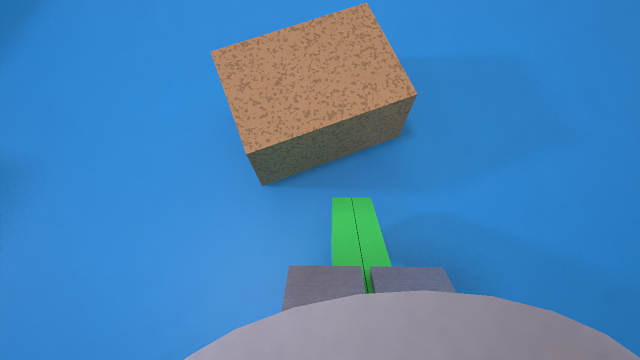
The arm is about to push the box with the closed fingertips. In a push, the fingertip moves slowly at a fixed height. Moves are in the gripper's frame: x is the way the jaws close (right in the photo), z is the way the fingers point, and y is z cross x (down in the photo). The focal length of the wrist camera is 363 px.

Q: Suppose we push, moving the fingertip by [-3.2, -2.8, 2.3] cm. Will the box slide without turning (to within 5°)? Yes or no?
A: No
